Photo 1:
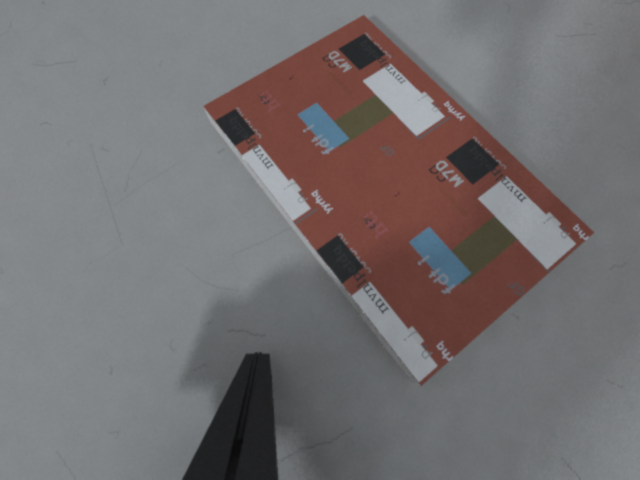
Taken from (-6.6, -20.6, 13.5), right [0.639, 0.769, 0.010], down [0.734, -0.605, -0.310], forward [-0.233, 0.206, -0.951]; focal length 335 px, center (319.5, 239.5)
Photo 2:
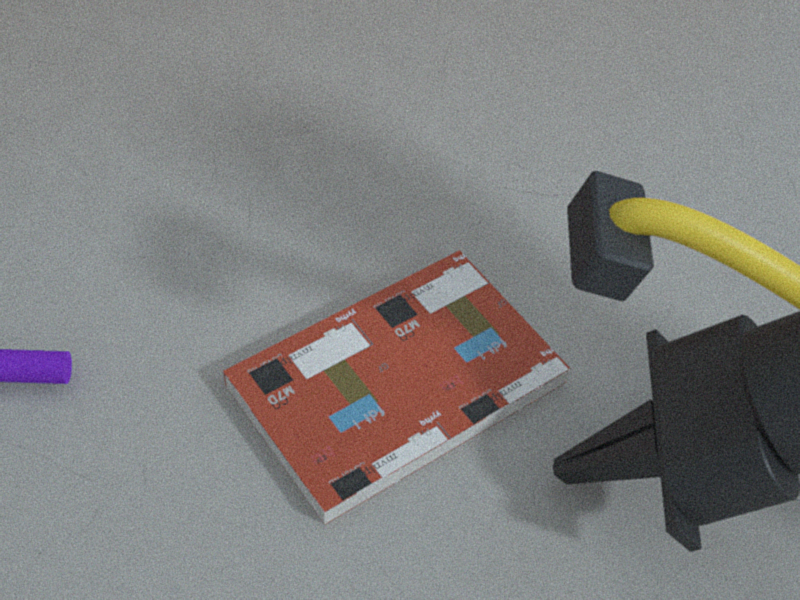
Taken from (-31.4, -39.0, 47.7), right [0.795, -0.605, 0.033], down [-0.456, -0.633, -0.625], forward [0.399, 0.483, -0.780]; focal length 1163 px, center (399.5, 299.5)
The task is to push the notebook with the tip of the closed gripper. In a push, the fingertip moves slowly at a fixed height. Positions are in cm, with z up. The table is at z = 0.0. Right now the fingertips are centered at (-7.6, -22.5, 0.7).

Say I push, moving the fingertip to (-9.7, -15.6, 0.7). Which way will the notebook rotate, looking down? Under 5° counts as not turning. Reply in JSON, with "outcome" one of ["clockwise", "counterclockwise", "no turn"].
{"outcome": "no turn"}

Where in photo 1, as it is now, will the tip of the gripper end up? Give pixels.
(363, 208)

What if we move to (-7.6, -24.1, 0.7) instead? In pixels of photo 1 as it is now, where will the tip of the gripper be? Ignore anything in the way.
(222, 393)
